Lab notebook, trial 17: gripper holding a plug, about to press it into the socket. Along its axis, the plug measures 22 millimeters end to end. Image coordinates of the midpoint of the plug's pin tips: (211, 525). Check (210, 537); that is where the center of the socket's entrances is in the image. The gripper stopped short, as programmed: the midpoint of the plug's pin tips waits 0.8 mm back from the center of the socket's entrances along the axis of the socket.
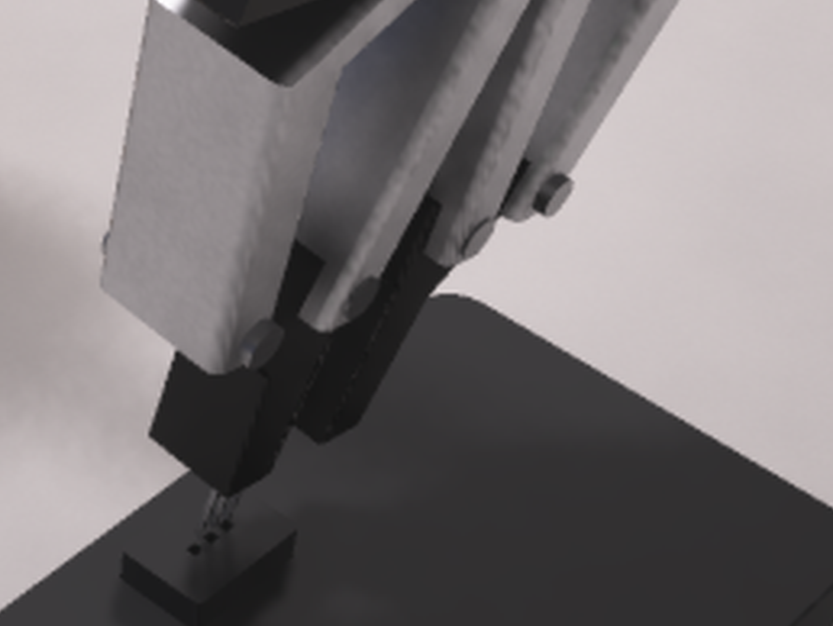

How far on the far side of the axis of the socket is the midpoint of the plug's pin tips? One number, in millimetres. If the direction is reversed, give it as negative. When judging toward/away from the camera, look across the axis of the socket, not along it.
1
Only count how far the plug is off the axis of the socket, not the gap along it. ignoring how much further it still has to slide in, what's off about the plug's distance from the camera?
it's too far
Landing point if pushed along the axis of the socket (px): (211, 531)
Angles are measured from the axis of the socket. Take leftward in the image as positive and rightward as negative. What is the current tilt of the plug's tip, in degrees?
13°
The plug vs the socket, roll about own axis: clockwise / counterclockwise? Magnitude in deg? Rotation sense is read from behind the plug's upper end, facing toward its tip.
1° counterclockwise
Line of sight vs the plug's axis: 52°
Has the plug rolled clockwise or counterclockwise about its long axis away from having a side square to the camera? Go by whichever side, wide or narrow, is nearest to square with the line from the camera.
Clockwise
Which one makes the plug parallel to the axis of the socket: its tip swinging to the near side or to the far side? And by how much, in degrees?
6° to the far side
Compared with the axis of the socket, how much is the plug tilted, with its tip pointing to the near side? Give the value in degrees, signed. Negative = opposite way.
6
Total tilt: 15°
